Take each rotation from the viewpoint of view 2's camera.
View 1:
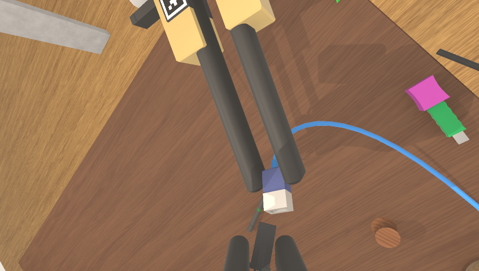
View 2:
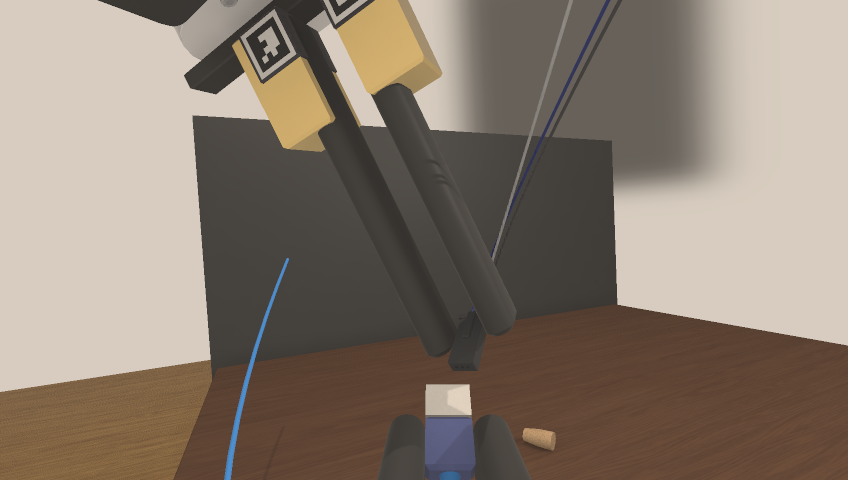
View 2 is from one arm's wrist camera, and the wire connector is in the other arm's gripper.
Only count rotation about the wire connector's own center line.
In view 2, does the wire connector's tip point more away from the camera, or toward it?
Toward
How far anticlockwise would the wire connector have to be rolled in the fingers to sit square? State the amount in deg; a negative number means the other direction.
+7
